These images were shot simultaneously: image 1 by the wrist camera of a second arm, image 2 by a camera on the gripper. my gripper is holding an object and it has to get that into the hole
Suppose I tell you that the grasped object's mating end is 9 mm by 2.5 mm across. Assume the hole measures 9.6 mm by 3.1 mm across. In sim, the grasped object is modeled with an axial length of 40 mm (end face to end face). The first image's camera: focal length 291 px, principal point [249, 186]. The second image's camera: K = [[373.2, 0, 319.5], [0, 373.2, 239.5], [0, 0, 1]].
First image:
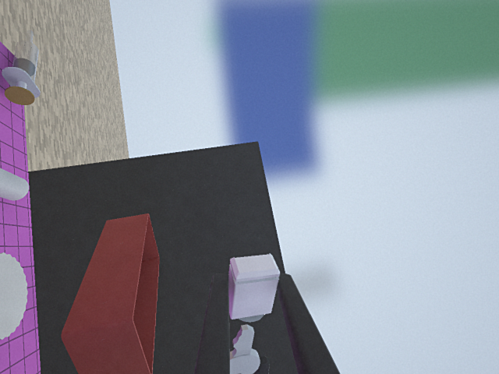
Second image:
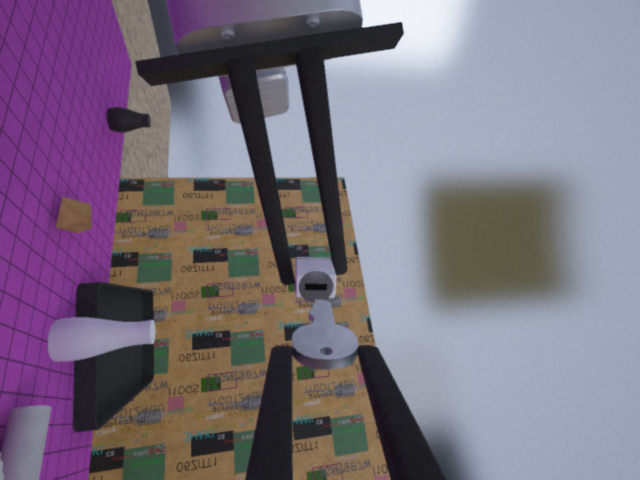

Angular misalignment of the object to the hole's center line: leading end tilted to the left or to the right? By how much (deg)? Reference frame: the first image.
0 degrees

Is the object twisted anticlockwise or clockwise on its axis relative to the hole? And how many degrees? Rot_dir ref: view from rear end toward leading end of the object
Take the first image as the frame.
0 degrees

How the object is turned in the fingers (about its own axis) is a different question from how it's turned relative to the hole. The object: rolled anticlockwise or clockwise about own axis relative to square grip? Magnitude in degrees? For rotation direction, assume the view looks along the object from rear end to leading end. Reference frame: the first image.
0 degrees
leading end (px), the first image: [244, 327]
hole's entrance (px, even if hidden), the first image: [248, 305]
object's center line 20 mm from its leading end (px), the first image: [240, 354]
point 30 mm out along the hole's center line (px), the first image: [241, 348]
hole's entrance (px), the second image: [316, 286]
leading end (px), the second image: [318, 302]
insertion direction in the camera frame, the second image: [-0.07, -0.30, 0.95]
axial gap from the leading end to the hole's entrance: 14 mm
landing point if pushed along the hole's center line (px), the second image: [316, 286]
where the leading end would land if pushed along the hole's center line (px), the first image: [248, 305]
